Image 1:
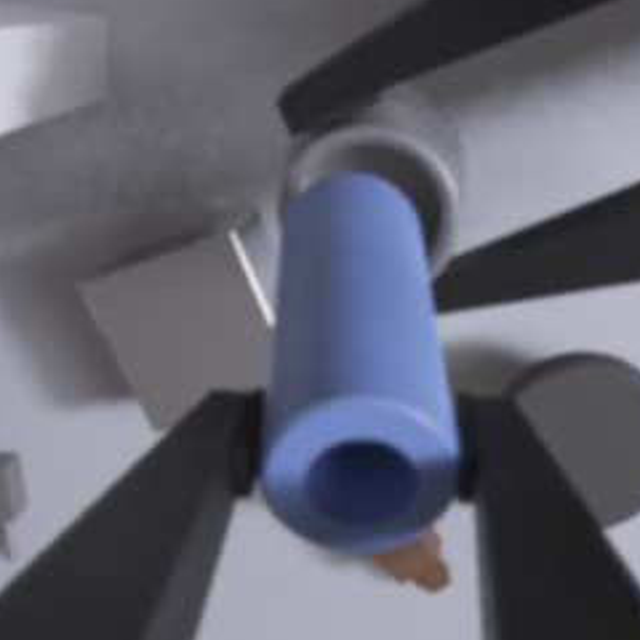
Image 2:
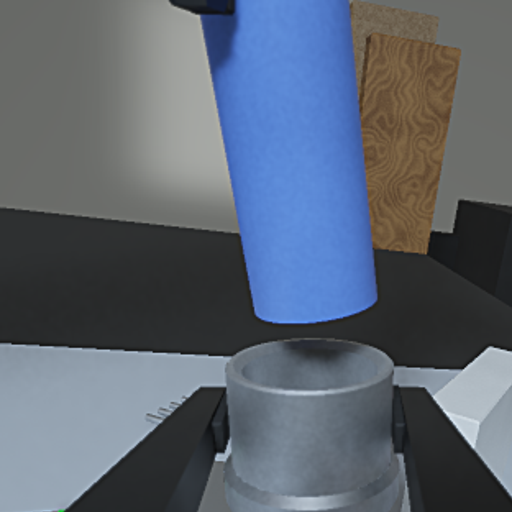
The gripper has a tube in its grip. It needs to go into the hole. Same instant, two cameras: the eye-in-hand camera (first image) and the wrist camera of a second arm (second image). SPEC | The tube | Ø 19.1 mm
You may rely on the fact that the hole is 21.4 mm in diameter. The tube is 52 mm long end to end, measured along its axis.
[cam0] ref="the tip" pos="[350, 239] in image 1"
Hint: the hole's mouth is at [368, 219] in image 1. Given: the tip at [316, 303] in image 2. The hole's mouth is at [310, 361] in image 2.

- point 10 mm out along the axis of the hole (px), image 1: [364, 244]
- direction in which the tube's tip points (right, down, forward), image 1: [-0.09, -0.60, 0.80]
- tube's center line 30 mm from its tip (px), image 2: [286, 87]
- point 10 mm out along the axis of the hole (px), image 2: [308, 299]
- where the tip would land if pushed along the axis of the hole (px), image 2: [317, 358]
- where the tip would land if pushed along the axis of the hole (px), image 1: [355, 217]

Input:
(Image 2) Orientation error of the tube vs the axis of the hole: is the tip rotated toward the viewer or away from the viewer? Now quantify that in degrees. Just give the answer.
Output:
away, 3 degrees

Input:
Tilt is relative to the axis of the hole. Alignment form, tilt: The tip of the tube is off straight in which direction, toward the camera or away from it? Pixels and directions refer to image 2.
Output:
The tip is off straight by 3° away from the camera.

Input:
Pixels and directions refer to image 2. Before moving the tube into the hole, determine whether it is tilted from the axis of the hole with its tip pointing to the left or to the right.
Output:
right

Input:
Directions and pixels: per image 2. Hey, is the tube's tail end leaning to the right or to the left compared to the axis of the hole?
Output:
left

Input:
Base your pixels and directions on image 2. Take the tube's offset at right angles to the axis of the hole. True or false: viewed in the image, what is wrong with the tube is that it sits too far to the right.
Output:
True

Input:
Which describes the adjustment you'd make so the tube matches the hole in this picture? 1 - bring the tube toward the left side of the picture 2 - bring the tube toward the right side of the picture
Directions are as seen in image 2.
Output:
1

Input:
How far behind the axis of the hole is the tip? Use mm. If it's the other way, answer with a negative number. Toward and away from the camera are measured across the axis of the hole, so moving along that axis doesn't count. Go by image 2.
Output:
1.6
